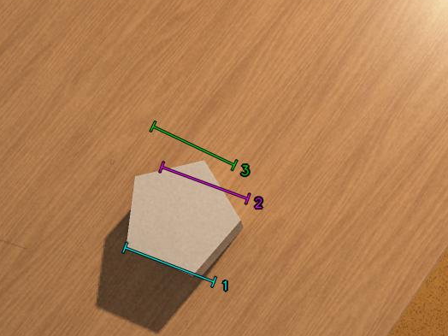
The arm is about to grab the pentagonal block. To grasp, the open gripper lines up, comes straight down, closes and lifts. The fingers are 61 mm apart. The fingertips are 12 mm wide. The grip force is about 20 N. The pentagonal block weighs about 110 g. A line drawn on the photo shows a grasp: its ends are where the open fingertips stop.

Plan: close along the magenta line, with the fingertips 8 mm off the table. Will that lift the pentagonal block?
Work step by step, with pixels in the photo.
Open fingertips: [161, 167] and [247, 198]
Way in: clear.
The fingers overlap it by 30 mm from their tips.
They meet a corner or a slope.
That's too steep for friction to hold.
Answer: No.
